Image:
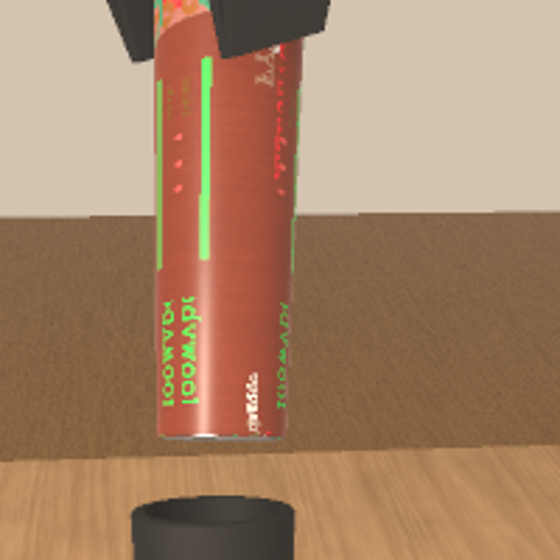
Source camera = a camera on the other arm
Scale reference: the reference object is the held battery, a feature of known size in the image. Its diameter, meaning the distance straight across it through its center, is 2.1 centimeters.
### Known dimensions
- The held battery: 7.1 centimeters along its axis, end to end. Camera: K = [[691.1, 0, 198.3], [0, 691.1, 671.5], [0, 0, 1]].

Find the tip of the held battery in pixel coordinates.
(221, 439)

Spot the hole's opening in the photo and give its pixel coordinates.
(212, 508)

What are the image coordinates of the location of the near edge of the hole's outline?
(212, 522)

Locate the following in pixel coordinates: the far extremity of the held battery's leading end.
(220, 441)

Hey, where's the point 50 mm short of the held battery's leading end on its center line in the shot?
(227, 69)

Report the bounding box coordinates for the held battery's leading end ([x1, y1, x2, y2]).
[157, 437, 285, 441]

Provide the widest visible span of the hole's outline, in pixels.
139 px

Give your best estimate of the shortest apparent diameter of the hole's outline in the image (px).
25 px

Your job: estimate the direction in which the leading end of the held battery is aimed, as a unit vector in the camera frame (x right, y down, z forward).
[-0.01, 0.96, 0.29]

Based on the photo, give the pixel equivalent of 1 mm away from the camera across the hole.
1.1

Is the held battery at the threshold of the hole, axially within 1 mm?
No

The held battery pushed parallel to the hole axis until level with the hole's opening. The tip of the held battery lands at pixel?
(221, 503)

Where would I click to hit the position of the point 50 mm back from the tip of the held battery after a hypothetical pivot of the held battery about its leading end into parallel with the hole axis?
(217, 49)

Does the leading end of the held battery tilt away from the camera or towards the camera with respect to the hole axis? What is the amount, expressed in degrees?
Towards, 6°

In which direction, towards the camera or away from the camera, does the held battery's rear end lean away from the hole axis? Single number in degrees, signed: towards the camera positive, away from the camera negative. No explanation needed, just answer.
-6

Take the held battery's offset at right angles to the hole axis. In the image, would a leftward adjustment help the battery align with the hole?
Yes

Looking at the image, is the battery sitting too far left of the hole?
No

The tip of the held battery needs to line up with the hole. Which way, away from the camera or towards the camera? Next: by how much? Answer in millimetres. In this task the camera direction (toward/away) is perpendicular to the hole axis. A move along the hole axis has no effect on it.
Hard to tell from this view: probably between 13.0 mm towards and 2.0 mm towards. I'd look again from closer, or from another side.

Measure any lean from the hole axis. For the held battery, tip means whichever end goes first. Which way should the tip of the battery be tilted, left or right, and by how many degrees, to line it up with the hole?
Right, 2 degrees

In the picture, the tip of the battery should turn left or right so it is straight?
right

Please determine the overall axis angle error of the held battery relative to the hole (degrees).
7°
